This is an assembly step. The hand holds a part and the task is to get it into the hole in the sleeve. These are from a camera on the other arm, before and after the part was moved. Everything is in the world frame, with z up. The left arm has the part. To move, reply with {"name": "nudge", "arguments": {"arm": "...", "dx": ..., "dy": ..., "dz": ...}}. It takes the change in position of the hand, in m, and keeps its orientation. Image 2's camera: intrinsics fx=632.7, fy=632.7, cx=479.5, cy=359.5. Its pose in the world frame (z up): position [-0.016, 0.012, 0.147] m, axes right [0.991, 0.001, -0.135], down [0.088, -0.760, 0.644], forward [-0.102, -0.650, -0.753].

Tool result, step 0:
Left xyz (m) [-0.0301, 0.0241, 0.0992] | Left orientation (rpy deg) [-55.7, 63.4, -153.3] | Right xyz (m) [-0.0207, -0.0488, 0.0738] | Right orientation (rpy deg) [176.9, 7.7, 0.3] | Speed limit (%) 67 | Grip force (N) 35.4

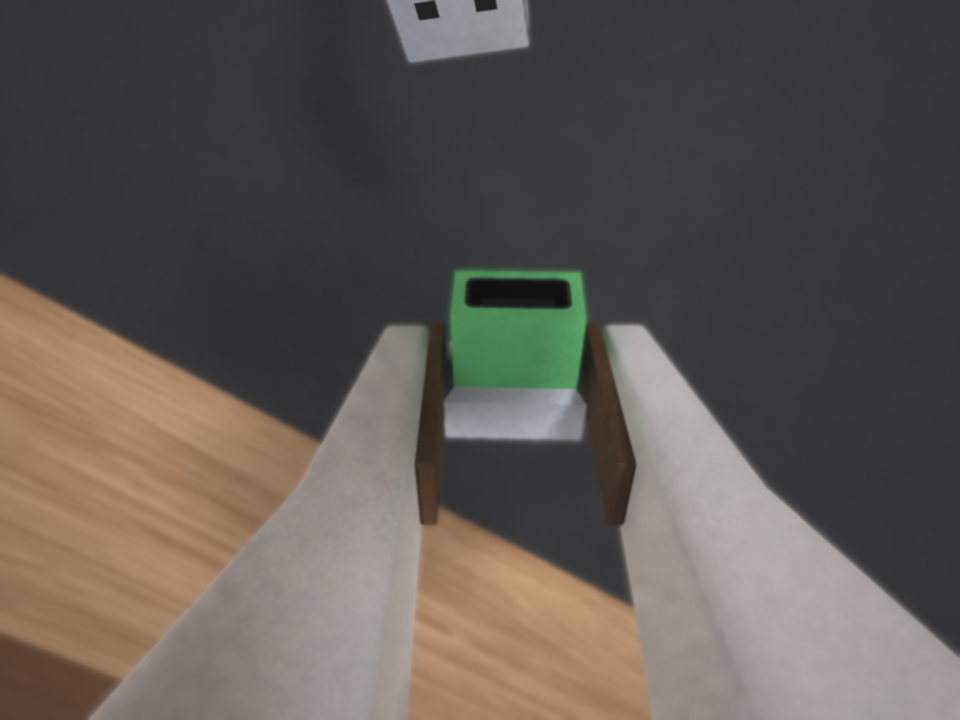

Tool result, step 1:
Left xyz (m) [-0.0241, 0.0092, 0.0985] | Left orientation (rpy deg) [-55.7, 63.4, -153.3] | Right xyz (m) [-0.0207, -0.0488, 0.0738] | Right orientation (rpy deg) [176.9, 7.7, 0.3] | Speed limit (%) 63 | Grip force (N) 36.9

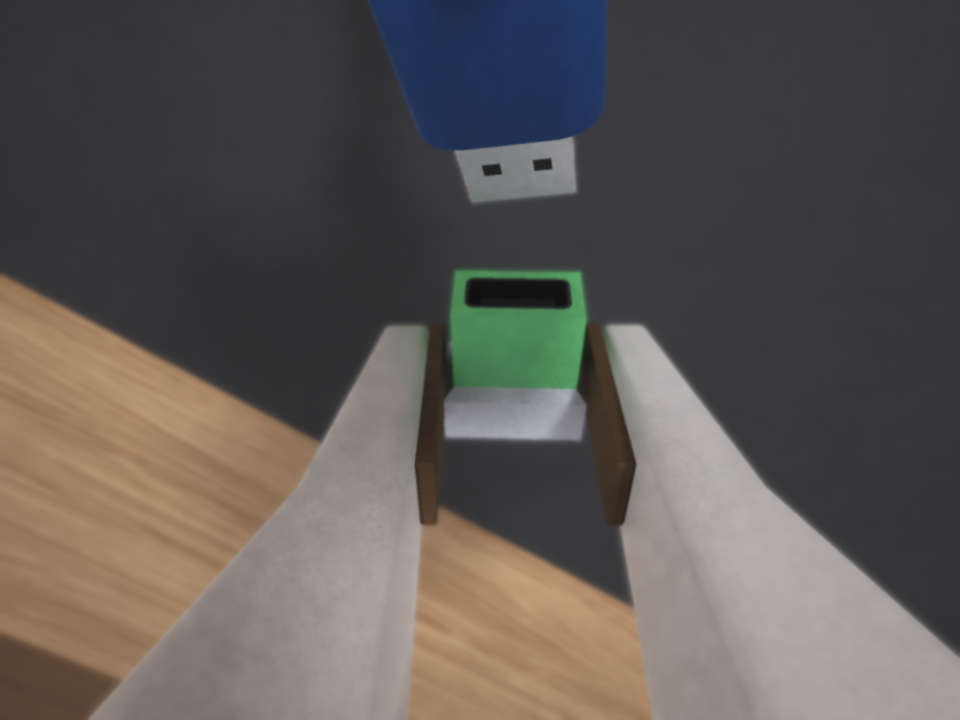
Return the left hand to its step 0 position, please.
{"name": "nudge", "arguments": {"arm": "left", "dx": -0.0060, "dy": 0.0149, "dz": 0.0007}}
